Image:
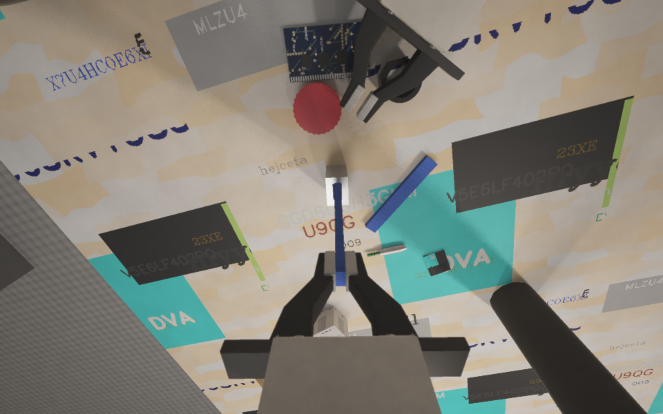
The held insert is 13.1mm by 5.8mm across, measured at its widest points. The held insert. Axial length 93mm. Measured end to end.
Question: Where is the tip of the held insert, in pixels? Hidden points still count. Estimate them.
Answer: [337, 189]
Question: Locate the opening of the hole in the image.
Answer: [337, 191]
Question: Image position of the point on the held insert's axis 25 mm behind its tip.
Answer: [338, 207]
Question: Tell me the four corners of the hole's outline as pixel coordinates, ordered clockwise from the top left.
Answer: [332, 184], [341, 183], [342, 199], [333, 199]
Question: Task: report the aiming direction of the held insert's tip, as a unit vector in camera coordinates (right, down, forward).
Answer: [0.00, -0.61, 0.79]
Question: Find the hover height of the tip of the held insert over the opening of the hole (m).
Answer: 0.0040
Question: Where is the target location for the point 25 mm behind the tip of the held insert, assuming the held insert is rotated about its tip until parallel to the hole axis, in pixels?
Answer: [338, 202]
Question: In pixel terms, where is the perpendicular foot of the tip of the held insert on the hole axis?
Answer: [337, 193]
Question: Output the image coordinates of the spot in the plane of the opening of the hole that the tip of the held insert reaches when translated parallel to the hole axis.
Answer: [337, 187]
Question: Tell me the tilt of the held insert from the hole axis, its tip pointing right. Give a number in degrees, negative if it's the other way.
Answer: 1
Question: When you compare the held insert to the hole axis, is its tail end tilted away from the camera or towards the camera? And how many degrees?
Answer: 10 deg away
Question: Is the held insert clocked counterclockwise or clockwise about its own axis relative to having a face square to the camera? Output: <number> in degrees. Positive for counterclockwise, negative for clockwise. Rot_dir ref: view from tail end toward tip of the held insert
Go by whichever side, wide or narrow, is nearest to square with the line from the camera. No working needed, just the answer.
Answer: -1
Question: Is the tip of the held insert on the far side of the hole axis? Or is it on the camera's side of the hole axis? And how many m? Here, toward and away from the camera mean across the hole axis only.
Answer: 0.0042 m to the camera's side
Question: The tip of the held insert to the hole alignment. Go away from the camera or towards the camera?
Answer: Away
